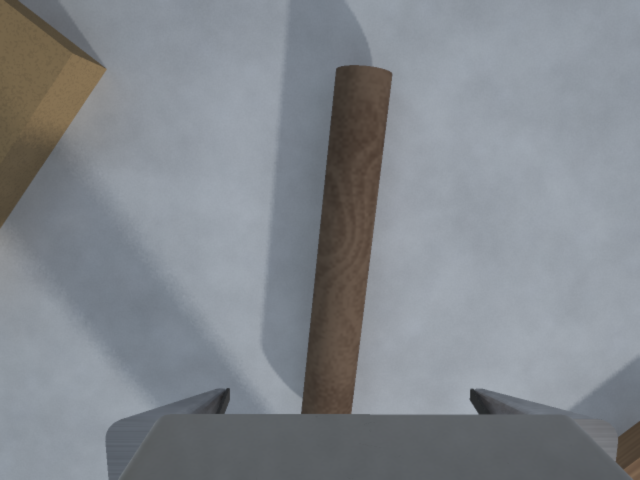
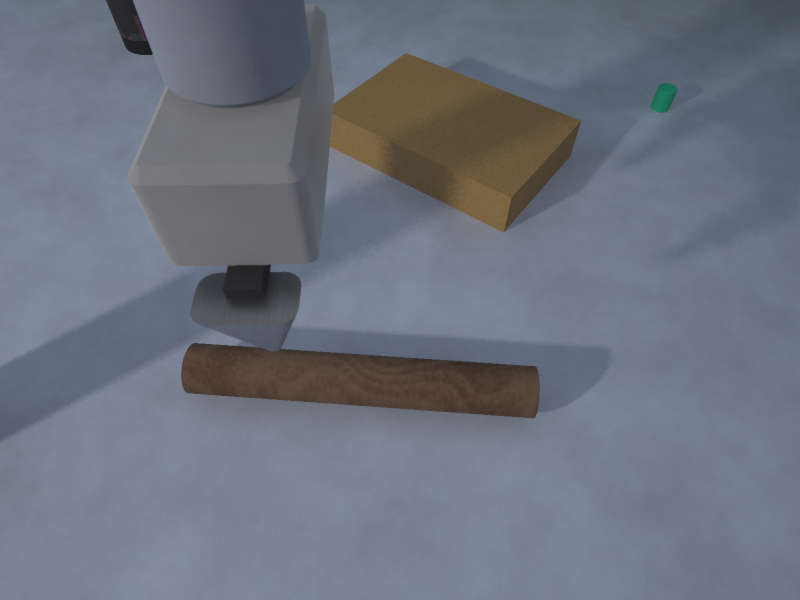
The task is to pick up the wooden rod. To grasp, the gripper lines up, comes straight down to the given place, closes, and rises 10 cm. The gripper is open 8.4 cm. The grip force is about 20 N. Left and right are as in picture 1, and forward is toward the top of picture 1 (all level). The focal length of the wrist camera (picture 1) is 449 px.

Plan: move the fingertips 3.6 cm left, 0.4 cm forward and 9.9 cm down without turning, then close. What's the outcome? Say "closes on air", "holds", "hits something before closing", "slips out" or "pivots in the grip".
hits something before closing

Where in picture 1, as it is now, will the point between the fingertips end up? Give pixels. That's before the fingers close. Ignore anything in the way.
[275, 300]

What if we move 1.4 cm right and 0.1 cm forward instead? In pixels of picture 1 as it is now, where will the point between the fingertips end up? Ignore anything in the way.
[389, 390]

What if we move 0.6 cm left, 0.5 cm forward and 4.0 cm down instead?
[330, 338]

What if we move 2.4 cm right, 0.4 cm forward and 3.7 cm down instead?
[400, 341]

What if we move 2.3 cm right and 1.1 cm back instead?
[413, 423]
